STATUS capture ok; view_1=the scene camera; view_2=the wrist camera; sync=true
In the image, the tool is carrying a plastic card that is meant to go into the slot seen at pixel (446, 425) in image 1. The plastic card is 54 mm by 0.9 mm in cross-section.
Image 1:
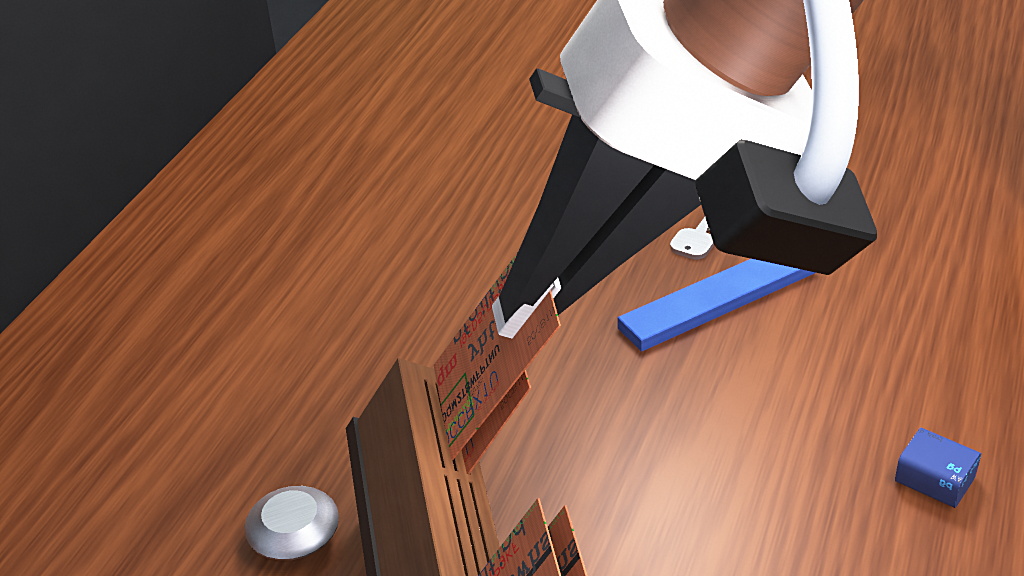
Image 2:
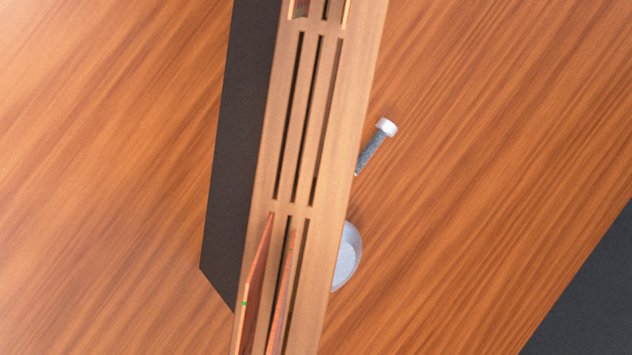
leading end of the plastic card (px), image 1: [442, 411]
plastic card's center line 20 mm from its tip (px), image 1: [465, 382]
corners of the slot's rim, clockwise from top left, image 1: [436, 384], [438, 385], [457, 469], [454, 468]
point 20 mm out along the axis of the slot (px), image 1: [468, 393]
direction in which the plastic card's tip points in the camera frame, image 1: [-0.51, 0.67, 0.53]
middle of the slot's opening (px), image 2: [277, 289]
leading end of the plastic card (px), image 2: [284, 305]
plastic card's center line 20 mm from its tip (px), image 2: [279, 331]
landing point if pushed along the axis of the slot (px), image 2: [285, 299]
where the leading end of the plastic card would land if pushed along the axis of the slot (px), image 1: [438, 418]
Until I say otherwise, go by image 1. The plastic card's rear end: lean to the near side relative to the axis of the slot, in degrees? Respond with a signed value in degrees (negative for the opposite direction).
4.7
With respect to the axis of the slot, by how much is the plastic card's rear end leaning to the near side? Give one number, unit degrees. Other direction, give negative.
4.7
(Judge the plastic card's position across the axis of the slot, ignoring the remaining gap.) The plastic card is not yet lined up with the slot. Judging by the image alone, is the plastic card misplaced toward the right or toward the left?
Toward the left
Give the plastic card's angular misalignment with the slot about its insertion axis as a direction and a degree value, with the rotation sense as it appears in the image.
anticlockwise 2.3 deg
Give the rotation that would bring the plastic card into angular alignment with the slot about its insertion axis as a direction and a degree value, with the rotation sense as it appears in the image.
clockwise 2.3 deg
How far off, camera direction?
1 mm too far from the camera.
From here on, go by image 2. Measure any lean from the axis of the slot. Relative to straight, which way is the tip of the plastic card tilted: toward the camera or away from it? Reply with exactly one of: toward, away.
away
